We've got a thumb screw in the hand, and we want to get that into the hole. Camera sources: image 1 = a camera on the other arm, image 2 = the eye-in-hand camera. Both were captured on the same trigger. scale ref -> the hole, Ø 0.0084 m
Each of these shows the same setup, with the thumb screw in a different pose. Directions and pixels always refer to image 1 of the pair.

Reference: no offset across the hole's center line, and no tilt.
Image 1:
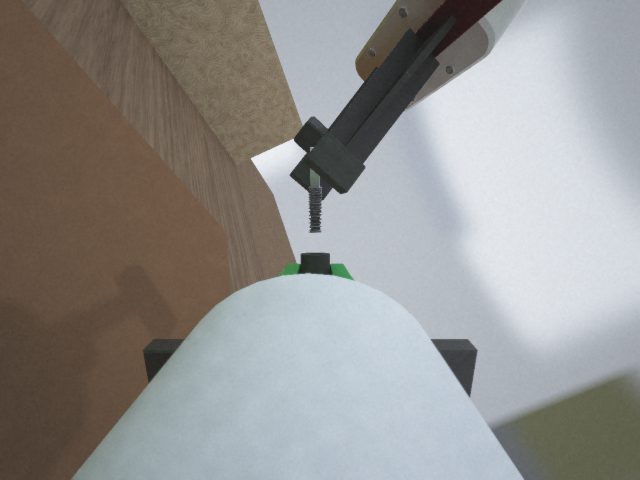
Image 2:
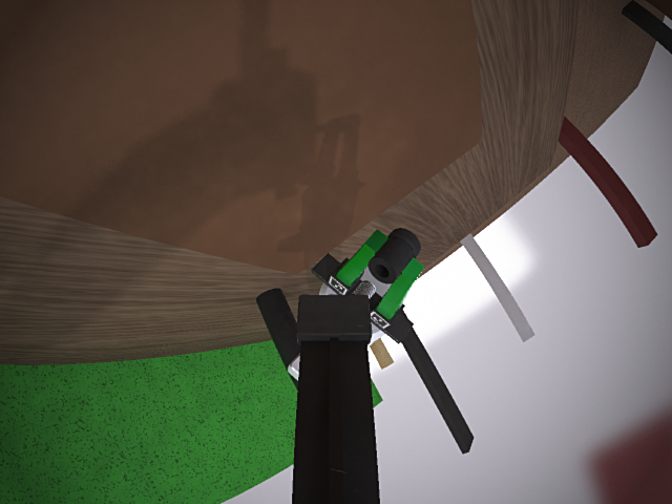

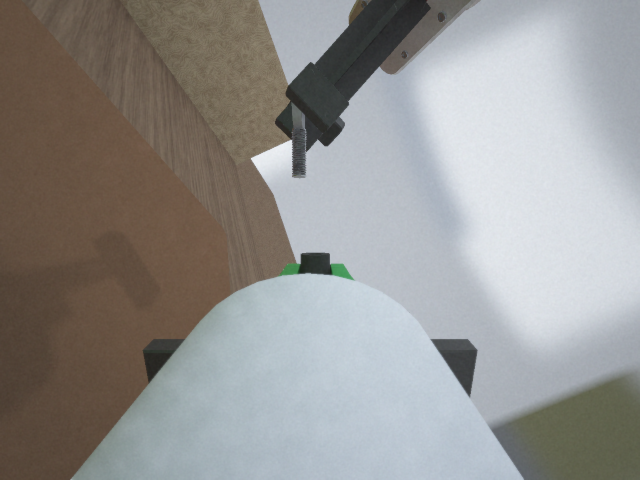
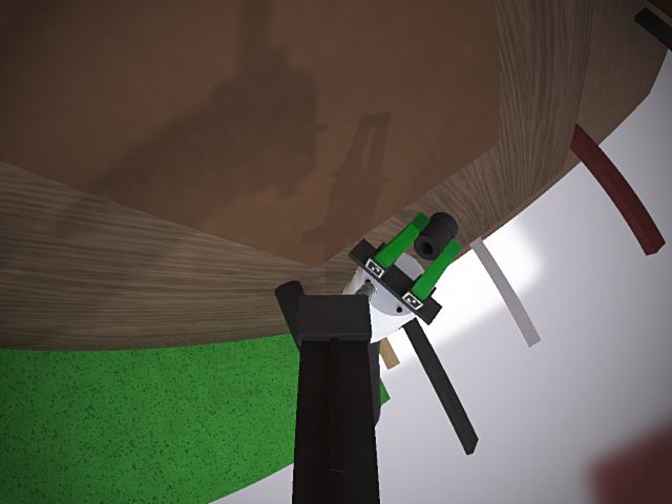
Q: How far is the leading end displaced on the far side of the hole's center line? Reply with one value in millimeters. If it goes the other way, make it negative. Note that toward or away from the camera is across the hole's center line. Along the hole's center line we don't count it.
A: -2.4
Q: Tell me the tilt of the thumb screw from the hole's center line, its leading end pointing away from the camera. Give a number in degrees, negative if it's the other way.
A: 0
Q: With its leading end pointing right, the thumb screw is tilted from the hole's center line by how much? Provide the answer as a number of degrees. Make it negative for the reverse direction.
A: 0
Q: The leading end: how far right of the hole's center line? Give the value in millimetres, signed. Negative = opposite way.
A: -8.7
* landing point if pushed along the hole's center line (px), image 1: [299, 254]

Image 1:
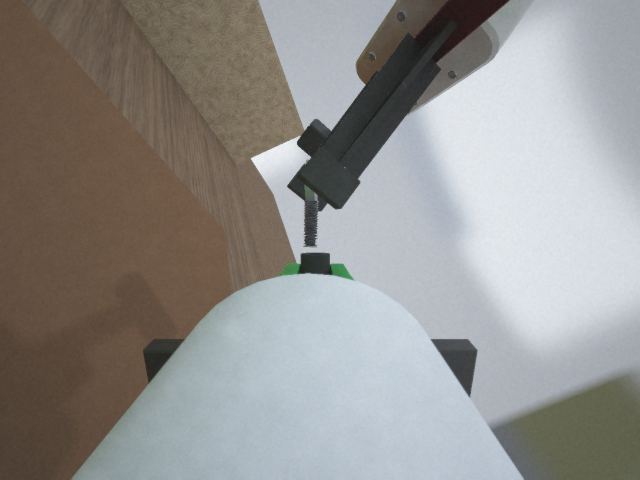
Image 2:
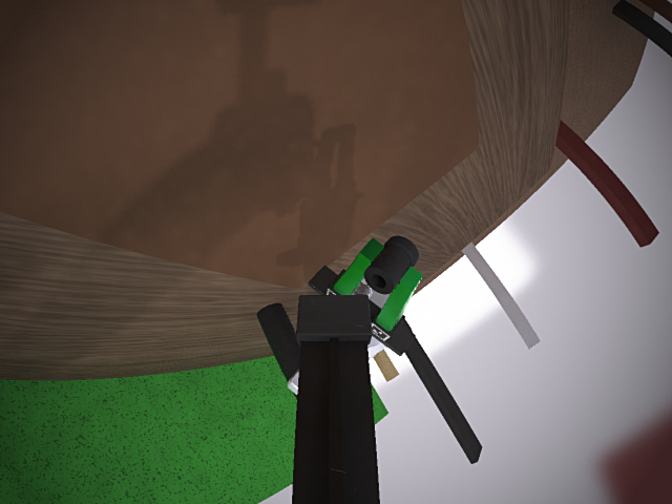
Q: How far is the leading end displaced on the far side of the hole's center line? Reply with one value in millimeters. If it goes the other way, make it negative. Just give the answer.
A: -6.2
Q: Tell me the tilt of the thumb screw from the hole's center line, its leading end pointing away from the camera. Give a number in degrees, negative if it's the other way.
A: -6
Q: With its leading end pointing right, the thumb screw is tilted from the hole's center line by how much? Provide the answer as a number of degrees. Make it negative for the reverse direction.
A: -2
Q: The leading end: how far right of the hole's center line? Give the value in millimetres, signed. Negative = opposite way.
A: -2.8
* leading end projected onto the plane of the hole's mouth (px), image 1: [310, 254]

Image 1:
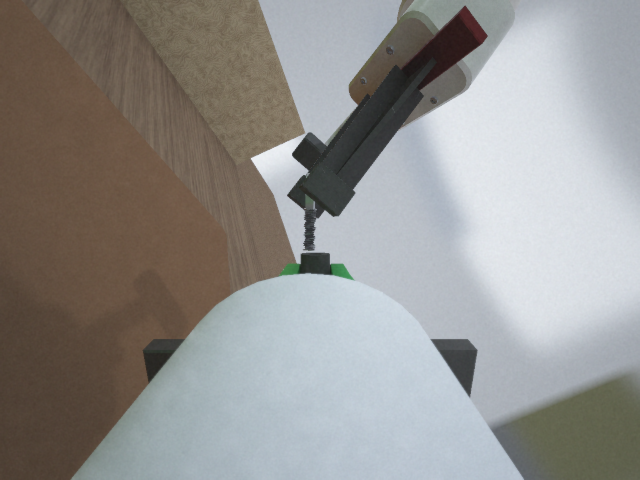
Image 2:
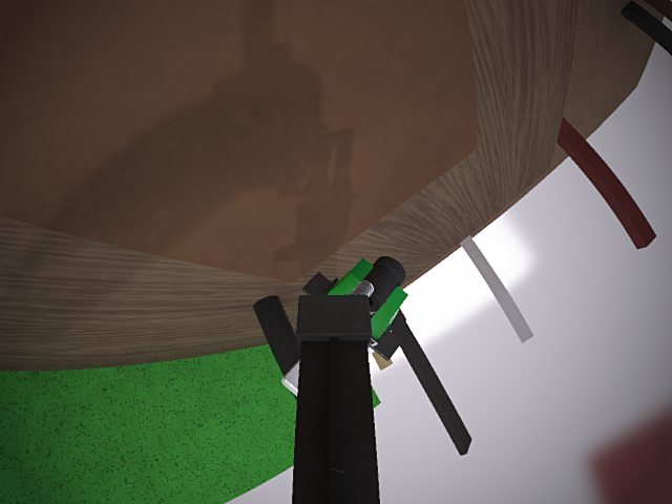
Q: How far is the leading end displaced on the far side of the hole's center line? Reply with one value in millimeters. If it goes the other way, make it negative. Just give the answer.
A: 12.0
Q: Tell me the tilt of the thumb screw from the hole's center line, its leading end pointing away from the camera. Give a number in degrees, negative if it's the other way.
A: -2
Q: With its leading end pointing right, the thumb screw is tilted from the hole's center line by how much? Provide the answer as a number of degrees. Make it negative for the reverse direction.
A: -2
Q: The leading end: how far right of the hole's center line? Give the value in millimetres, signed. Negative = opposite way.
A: -3.6
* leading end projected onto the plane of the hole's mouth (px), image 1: [309, 251]
